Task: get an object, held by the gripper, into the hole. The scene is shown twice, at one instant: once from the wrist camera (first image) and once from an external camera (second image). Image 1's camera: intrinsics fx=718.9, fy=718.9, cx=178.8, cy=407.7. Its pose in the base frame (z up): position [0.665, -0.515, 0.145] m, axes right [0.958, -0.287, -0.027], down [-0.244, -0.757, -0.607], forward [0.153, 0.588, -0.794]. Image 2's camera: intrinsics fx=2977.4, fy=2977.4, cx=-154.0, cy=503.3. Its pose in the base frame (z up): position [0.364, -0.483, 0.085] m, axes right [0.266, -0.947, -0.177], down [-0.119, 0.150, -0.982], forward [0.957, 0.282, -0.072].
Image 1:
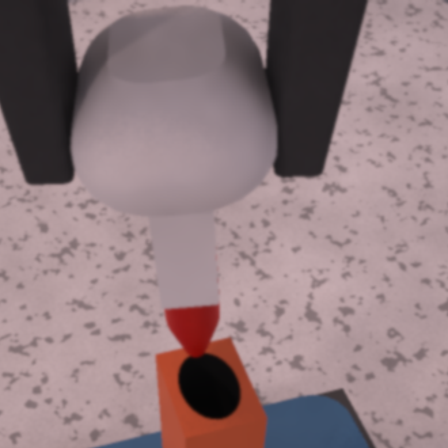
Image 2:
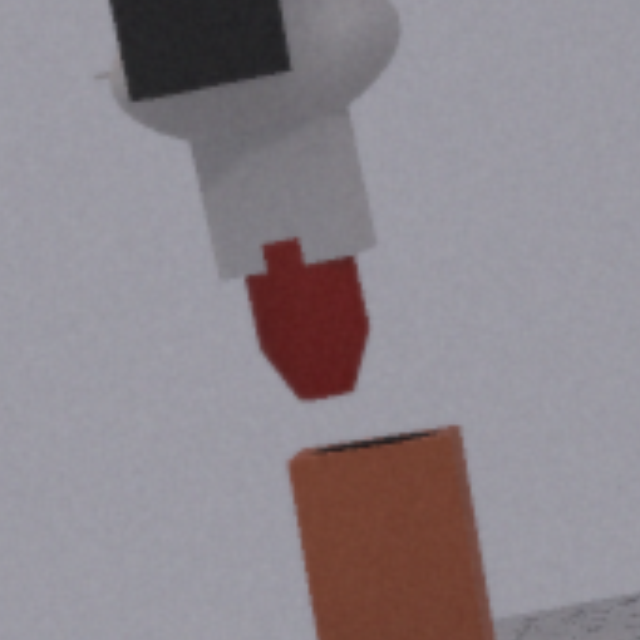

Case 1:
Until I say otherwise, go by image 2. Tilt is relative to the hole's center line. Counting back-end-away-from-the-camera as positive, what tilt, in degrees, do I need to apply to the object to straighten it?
3 degrees
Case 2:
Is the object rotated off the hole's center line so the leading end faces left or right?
Right
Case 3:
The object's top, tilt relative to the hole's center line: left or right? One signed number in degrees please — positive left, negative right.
2
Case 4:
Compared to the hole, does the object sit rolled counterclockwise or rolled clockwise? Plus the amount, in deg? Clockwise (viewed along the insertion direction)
Clockwise, 14 degrees
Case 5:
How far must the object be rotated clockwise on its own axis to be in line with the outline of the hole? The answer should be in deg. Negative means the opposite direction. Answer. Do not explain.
-14
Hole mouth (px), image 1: (209, 384)
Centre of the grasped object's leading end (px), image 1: (195, 342)
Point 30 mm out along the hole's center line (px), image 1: (210, 230)
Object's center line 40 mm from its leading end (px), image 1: (170, 88)
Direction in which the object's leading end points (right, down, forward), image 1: [0.09, 0.62, 0.78]
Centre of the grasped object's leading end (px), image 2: (326, 396)
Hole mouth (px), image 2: (374, 442)
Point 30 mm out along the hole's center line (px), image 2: (328, 168)
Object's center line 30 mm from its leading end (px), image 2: (268, 123)
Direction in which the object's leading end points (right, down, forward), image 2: [0.23, 0.97, 0.11]
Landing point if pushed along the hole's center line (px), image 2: (335, 449)
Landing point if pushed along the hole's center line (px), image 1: (195, 367)
